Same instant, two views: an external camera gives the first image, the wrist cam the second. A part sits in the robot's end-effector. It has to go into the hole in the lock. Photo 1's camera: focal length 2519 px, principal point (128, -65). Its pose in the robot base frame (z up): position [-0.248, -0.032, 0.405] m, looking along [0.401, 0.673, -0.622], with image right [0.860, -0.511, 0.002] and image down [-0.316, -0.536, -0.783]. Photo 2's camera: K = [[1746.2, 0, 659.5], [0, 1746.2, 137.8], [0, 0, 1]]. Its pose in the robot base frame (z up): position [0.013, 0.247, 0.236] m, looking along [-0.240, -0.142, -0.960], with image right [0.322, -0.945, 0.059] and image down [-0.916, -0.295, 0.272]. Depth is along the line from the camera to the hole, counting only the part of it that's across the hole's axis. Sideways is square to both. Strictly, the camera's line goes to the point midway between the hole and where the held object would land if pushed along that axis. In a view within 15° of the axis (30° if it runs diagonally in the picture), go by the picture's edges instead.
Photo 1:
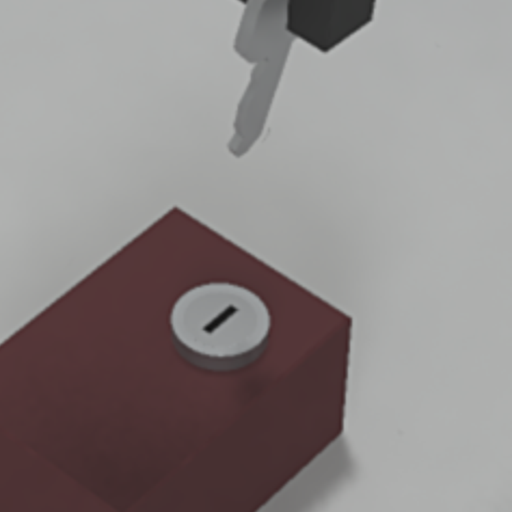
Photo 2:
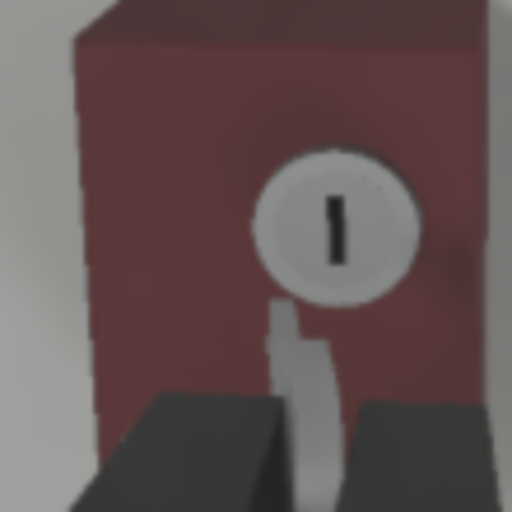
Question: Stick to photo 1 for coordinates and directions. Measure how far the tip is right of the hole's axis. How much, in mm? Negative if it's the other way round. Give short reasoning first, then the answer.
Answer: Tip at (238, 151), hole at (220, 319)
Gap along the axis ≈ 42.1 mm
Pushed straight in, it lands at (232, 307)
Its miss has a component of 11.6 px right
Scale that way ≈ 5.09 px/mm
Offset = 11.6 / 5.09 = 2.3 mm
So: +2.3

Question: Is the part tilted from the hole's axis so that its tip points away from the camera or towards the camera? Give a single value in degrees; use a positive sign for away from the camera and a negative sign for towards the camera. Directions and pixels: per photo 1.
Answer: +4

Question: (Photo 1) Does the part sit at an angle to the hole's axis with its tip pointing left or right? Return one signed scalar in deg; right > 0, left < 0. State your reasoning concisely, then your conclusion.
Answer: Tip at (238, 151)
30 mm back along its center line: (275, 41)
If it were straight, that would be at (243, 29)
The difference has a component of 32.1 px right
At about 5.6 px/mm, that's 32.1 / 5.6 = 5.7 mm
Its rear end leans asin(5.7 / 30) = 11° that way, so its tip points left
So: -11

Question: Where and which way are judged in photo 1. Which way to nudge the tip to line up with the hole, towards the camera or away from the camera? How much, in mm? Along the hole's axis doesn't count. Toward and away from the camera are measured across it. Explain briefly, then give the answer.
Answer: Photo 1: tip at (238, 151), hole at (220, 319)
Photo 2: tip at (279, 334), hole at (336, 230)
Let g be the gap along the axis, d the offset away from photo 1's camera, and s the offset to the right in photo 1
s ≈ 2.3 mm
In photo 1 it looks 31.0 mm out along the axis: 0.68 g + 0.73 d = 31.0
In photo 2 it looks -1.6 mm across the axis (right is positive): -0.86 d + 0.52 s = -1.6
Solving: g = 42.1 mm, d = 3.3 mm
So: 3.3 mm towards
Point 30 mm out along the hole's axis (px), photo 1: (224, 209)
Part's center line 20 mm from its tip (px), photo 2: (291, 410)
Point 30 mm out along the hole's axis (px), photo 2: (301, 325)
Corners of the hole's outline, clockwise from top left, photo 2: (326, 194), (345, 194), (346, 265), (328, 264)
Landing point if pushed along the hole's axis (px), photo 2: (333, 197)

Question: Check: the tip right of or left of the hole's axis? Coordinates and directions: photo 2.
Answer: Left
